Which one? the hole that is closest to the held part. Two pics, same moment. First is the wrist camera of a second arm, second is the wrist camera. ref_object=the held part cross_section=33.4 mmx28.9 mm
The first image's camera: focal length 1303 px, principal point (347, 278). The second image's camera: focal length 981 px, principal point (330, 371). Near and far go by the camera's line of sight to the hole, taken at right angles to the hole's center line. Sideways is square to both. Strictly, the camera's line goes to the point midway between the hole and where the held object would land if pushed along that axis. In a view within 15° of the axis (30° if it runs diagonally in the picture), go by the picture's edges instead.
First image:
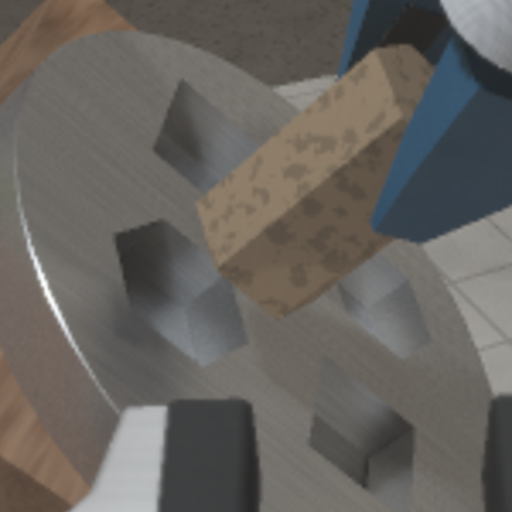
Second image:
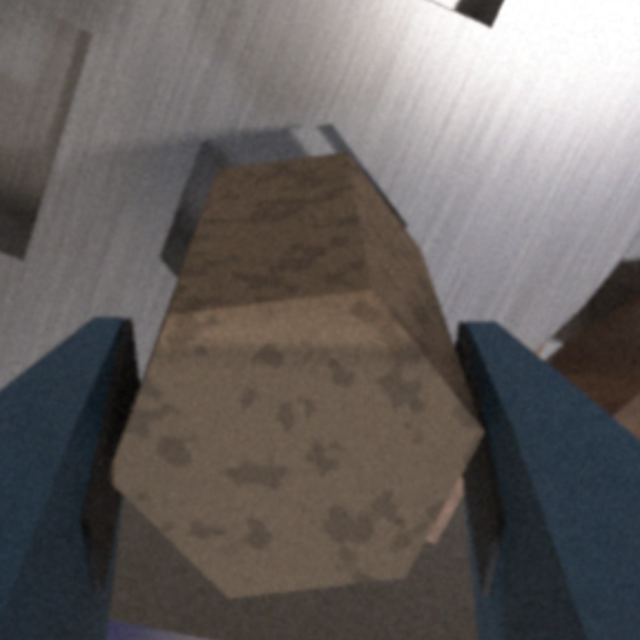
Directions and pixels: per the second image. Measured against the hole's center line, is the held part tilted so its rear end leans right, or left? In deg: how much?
0°
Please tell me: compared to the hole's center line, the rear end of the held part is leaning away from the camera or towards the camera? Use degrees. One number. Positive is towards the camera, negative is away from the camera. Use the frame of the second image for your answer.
0
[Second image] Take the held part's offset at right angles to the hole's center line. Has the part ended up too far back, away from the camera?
No
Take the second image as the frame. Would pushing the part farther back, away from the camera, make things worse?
No
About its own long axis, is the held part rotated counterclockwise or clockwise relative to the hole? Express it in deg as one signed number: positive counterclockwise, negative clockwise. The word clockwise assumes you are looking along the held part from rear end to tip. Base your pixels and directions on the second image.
0
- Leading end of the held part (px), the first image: (255, 253)
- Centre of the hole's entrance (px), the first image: (182, 290)
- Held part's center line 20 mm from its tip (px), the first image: (323, 199)
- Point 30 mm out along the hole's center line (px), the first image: (277, 212)
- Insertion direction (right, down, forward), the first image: [-0.71, 0.53, 0.47]
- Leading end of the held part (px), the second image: (298, 266)
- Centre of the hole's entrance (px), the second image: (283, 241)
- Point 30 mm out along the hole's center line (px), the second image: (278, 313)
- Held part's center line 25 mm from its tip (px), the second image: (296, 339)
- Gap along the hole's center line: 19.8 mm
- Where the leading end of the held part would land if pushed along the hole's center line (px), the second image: (298, 224)
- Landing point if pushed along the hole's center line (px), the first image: (193, 303)
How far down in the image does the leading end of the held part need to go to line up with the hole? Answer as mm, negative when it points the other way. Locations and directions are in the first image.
-3.7
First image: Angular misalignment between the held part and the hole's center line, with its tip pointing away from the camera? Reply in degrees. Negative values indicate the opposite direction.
0
